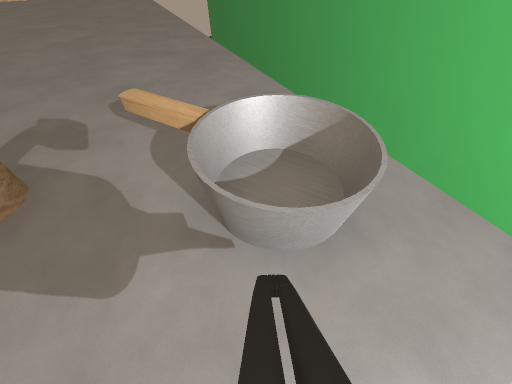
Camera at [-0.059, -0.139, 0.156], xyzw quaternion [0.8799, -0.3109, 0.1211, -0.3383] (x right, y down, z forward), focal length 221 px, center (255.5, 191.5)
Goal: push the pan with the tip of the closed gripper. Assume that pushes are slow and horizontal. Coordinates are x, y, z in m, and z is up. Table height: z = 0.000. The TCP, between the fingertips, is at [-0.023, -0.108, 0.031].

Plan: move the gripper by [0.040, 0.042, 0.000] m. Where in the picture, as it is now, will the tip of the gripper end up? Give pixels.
[274, 199]

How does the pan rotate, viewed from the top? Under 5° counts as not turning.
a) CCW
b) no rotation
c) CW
b
